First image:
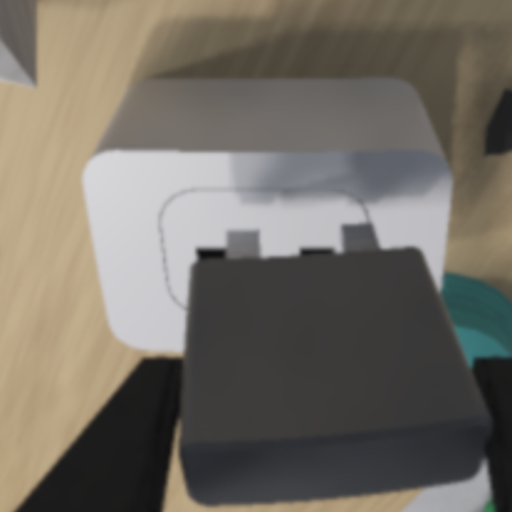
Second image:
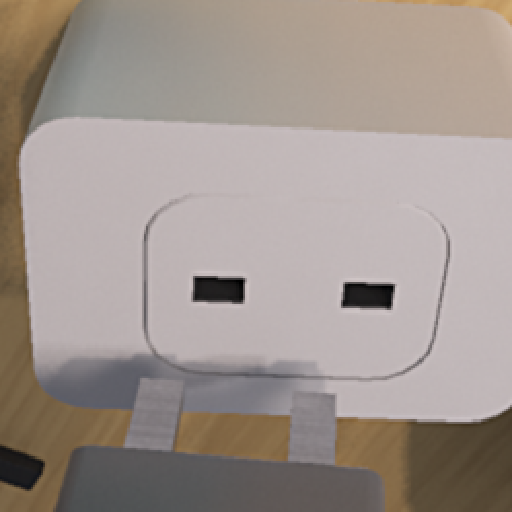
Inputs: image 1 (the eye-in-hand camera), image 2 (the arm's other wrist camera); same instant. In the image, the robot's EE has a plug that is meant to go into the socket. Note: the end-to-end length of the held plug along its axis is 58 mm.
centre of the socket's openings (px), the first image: (265, 257)
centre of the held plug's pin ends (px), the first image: (300, 234)
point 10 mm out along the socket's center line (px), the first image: (264, 286)
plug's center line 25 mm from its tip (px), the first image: (313, 317)
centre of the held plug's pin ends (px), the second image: (238, 393)
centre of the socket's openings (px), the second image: (293, 292)
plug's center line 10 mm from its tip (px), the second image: (231, 451)
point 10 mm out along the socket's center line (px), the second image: (294, 344)
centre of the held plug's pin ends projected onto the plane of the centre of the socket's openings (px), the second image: (240, 349)
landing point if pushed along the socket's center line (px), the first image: (299, 211)

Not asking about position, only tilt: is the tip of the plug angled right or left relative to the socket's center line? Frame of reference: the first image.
left

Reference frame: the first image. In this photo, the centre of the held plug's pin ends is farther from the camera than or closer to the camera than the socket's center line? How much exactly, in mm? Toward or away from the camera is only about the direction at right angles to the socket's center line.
12.2 mm closer

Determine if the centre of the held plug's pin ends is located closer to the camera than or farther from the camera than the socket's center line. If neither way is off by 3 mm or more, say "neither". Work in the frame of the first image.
closer

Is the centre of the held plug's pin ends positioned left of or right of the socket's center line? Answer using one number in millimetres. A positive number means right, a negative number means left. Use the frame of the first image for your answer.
+7.0

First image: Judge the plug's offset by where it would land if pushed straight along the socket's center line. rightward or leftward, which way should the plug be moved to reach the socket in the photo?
leftward

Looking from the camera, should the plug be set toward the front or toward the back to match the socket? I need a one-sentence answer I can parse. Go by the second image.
It should be set toward the front.

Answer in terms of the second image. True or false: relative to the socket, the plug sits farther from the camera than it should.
True
